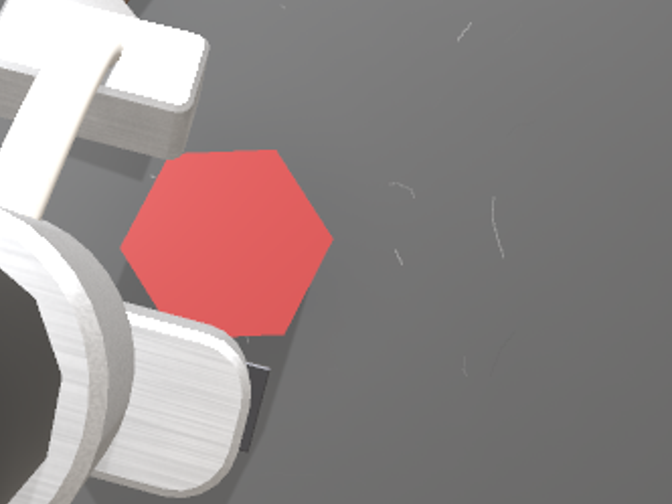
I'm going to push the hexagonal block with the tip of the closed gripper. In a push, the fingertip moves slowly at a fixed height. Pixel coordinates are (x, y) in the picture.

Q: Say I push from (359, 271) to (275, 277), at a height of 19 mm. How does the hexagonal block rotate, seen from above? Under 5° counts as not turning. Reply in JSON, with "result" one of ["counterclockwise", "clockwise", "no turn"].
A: {"result": "clockwise"}
